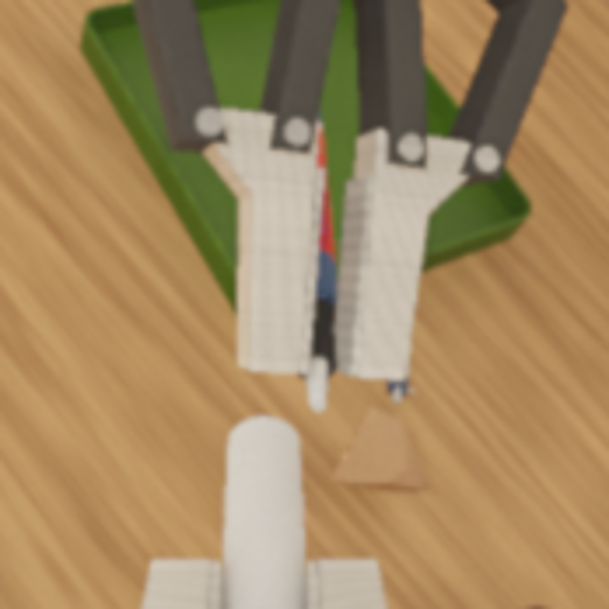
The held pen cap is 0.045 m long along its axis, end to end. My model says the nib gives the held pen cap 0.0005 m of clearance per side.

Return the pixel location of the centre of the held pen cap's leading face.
(264, 444)

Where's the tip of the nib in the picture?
(318, 405)

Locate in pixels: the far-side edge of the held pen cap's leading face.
(265, 470)

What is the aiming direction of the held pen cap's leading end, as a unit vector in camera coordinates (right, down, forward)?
[-0.02, -0.56, 0.83]

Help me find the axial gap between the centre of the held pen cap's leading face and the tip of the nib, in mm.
2 mm

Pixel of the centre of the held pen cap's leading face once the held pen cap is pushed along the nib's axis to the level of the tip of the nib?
(264, 436)

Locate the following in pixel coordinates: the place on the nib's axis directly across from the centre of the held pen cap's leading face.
(318, 413)

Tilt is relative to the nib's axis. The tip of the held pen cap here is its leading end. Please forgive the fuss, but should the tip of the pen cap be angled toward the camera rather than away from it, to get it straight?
Yes

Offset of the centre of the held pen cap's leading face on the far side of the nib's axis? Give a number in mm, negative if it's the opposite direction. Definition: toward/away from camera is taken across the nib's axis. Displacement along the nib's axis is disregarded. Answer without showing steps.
7

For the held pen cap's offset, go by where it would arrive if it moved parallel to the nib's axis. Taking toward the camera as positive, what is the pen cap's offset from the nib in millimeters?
-7 mm

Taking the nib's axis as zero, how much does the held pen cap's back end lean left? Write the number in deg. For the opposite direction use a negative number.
0

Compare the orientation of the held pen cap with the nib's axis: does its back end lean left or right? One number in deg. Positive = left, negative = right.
0
